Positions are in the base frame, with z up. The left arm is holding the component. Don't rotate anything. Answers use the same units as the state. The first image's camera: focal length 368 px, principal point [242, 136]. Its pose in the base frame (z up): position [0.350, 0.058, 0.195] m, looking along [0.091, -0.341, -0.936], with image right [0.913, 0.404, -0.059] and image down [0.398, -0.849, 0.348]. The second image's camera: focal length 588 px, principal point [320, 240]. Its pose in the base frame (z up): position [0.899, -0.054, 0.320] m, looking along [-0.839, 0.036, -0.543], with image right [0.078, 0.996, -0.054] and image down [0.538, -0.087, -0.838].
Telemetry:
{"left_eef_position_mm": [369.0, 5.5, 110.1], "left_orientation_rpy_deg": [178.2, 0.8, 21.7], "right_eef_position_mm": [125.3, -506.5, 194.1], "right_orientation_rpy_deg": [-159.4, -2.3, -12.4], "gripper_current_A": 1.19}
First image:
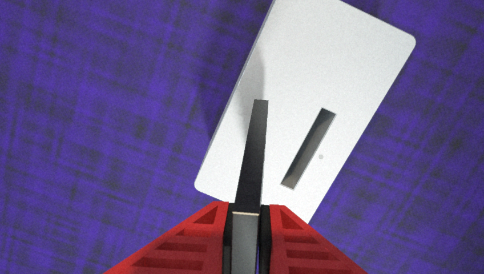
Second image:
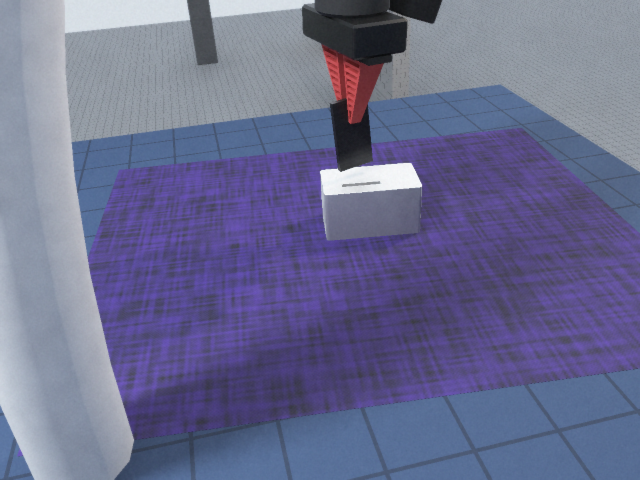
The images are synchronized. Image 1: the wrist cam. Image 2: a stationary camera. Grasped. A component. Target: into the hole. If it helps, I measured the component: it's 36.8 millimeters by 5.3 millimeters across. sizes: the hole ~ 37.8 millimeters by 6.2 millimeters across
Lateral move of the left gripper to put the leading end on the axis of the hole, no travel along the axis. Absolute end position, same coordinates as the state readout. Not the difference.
[389.9, 8.0, 110.1]

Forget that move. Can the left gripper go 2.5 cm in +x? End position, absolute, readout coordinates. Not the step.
[394.0, 5.5, 110.1]
